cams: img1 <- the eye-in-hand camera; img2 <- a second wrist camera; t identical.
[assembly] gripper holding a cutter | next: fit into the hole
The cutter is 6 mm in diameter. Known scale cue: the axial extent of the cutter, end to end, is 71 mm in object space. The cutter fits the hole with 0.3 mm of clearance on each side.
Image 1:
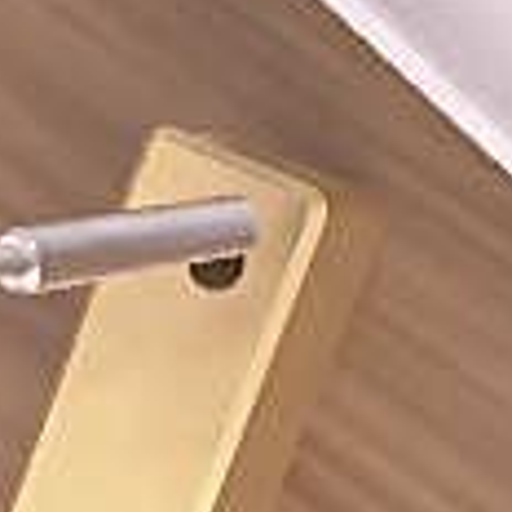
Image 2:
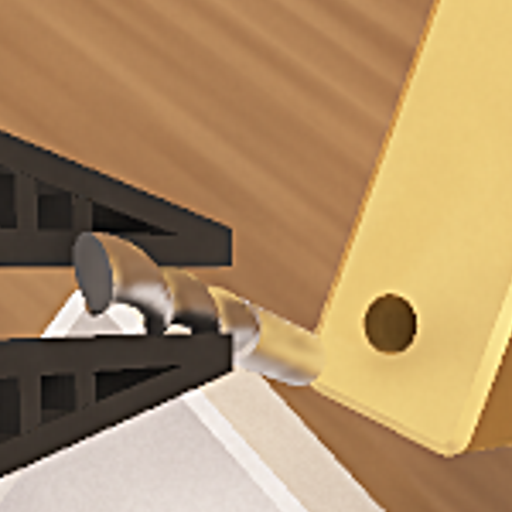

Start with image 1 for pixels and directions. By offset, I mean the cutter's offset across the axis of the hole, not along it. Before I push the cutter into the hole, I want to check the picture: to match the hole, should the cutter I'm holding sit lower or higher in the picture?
lower
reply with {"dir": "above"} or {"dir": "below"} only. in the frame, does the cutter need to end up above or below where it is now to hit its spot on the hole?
{"dir": "below"}
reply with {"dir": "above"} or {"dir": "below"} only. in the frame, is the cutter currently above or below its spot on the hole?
{"dir": "above"}
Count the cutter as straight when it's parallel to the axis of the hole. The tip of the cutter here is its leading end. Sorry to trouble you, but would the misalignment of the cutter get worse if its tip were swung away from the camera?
No
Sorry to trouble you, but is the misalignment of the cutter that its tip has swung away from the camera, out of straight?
No
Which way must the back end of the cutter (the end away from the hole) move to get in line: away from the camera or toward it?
Toward it
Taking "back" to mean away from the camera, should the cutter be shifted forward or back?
back
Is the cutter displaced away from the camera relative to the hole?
No
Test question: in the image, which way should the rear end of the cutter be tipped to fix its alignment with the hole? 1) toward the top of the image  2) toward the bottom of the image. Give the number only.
1
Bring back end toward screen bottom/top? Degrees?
Toward screen top, 8°
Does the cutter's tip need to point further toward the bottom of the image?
Yes
